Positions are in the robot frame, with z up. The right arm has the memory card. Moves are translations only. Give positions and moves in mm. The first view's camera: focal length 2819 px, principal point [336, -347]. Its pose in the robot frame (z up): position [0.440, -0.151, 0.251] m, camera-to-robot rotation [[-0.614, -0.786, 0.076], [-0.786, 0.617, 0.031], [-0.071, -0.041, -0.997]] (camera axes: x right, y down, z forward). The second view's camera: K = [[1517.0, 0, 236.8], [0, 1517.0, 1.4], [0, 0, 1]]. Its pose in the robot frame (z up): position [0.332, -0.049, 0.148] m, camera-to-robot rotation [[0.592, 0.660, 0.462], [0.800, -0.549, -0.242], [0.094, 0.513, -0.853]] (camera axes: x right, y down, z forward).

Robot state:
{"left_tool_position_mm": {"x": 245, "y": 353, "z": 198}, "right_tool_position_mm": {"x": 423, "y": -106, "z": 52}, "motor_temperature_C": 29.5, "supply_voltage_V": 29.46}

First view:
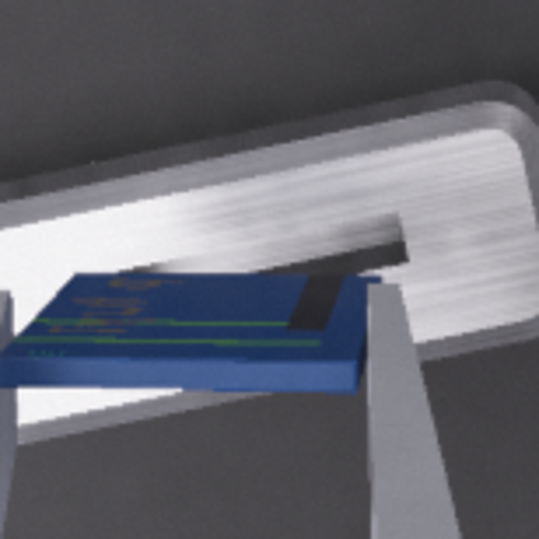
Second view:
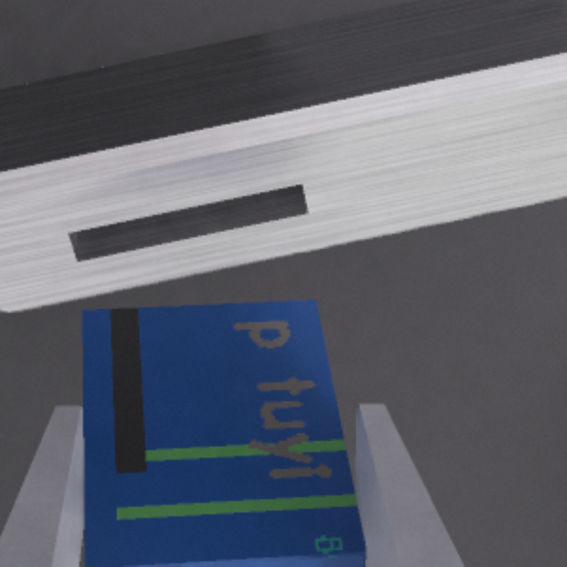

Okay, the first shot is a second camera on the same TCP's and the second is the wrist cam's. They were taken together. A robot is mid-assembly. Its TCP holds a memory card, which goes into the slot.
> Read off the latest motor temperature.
29.5 C
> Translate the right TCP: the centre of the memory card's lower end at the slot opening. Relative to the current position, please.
{"x": -1, "y": 0, "z": -13}
